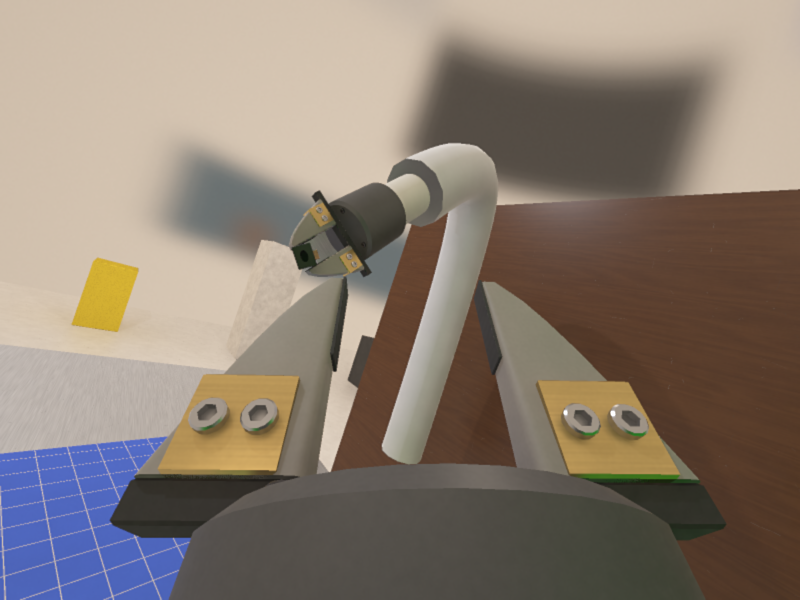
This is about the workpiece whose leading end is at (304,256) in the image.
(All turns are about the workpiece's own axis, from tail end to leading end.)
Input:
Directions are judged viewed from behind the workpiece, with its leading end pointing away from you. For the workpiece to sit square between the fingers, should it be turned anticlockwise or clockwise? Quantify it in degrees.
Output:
clockwise, 16°
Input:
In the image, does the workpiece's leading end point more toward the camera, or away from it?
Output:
toward
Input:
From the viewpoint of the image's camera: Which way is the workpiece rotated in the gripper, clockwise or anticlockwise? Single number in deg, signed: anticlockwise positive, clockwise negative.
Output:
-16
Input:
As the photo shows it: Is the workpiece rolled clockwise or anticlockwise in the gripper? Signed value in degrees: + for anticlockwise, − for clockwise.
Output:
-16
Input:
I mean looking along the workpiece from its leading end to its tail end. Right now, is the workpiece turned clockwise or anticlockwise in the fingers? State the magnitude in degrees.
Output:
clockwise, 16°
